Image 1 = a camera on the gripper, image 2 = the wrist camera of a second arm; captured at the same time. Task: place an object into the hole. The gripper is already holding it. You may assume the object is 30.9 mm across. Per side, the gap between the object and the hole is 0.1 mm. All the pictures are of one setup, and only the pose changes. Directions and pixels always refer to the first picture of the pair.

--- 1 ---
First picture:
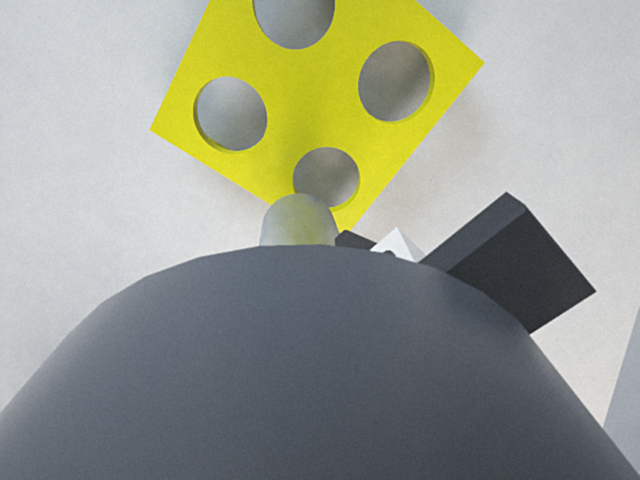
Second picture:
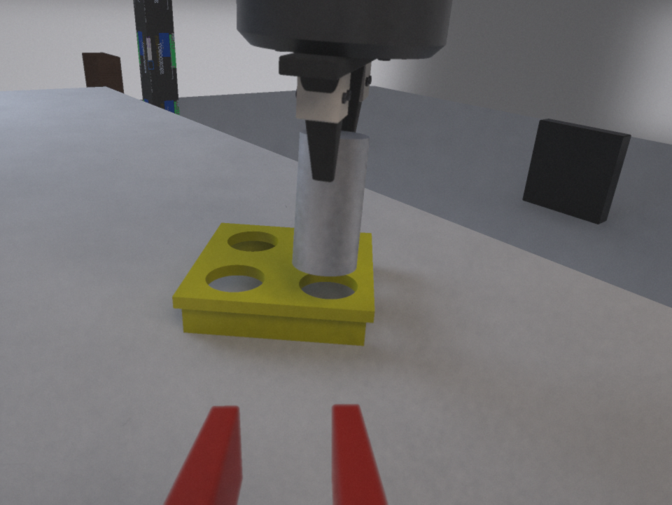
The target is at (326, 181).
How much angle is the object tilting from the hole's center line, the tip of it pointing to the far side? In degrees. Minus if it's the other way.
4
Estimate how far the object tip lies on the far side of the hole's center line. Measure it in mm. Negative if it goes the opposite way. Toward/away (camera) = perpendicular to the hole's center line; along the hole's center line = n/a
14
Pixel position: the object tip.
(299, 229)
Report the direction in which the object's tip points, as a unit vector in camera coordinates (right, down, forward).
[-0.08, -0.39, 0.92]
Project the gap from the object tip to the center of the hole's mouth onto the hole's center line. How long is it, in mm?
21 mm

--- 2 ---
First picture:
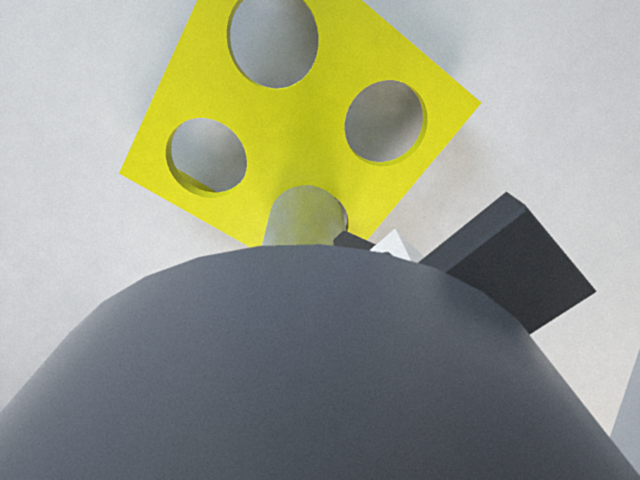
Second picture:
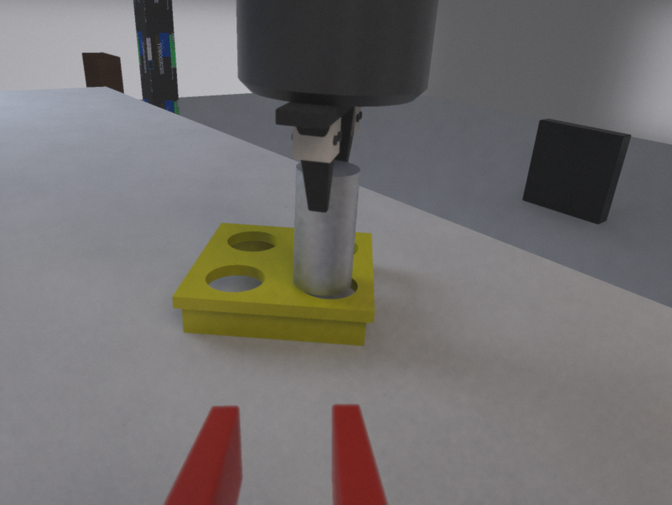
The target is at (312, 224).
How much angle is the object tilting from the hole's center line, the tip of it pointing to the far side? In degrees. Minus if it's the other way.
0
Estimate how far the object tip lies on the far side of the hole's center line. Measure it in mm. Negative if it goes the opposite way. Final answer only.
-3
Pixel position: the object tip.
(306, 220)
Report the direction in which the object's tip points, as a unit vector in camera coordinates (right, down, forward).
[-0.02, -0.46, 0.89]
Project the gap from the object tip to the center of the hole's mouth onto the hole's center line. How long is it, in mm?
1 mm

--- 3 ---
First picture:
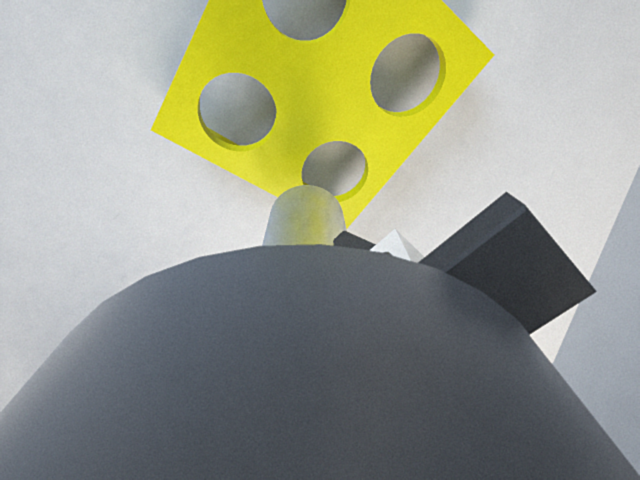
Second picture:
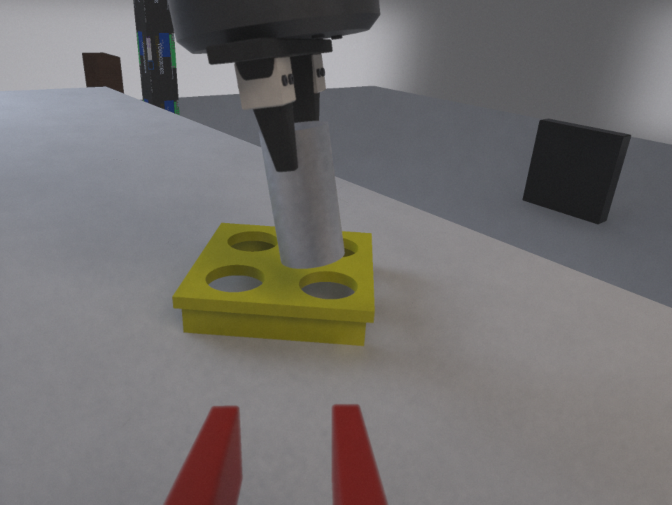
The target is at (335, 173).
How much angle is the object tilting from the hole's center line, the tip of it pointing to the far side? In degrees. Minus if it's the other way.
11
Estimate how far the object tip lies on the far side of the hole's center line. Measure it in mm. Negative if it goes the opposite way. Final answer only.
5
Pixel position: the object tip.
(306, 220)
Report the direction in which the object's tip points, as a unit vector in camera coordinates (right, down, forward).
[-0.02, -0.46, 0.89]
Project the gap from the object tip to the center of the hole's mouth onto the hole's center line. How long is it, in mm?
23 mm

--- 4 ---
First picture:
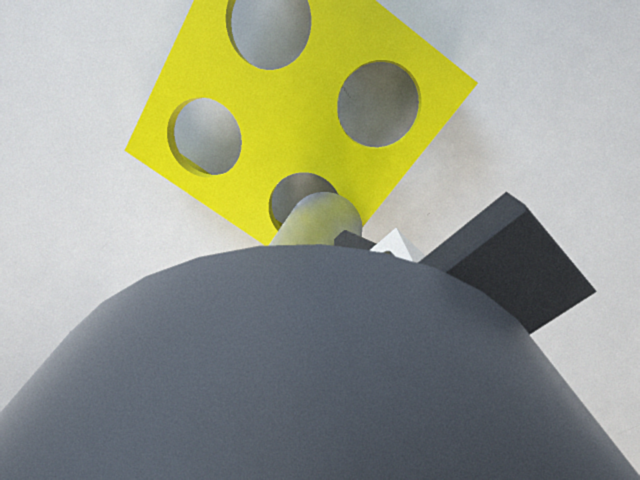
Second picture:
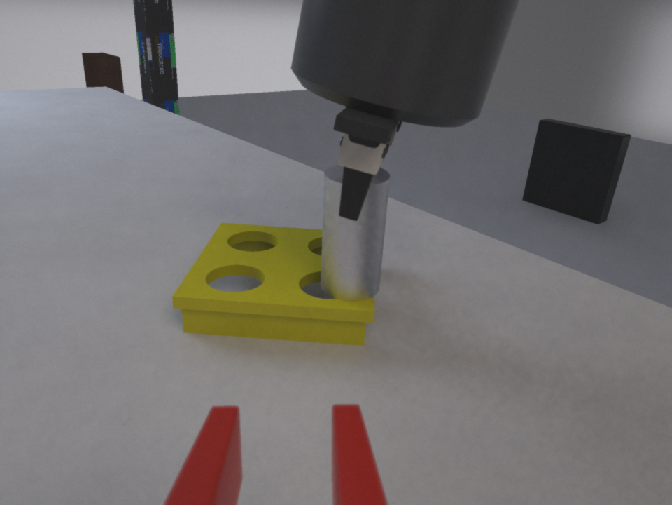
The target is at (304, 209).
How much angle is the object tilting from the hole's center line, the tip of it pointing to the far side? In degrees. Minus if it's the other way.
-3
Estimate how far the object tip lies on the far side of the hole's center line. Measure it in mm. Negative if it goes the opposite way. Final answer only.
4
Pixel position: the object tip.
(325, 227)
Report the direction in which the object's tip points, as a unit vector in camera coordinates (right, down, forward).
[0.15, -0.38, 0.91]
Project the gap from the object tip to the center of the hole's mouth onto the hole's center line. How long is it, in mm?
1 mm

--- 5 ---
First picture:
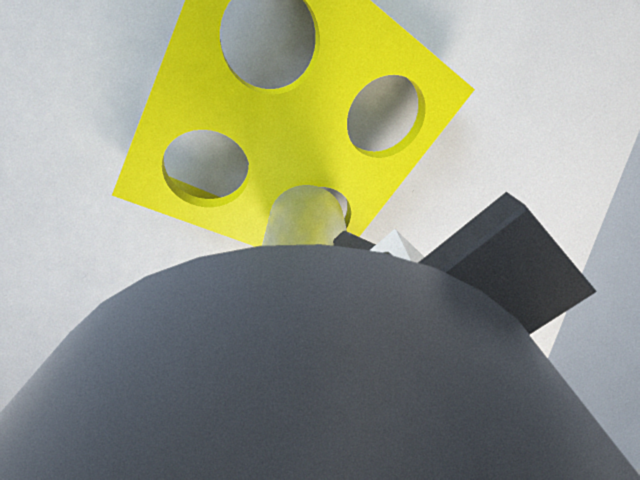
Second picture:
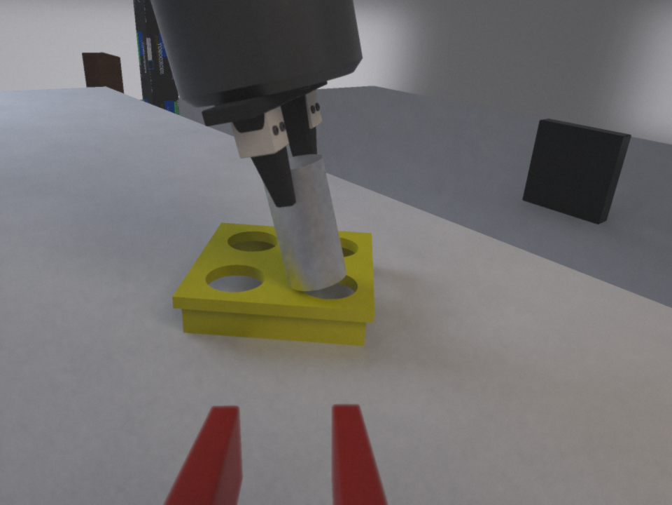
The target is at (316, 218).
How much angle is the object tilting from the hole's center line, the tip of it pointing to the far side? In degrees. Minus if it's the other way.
13
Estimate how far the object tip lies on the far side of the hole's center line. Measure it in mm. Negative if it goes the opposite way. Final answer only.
-4
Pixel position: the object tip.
(306, 220)
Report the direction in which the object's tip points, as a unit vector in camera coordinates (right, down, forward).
[-0.02, -0.46, 0.89]
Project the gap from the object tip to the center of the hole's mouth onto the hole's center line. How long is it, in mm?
4 mm
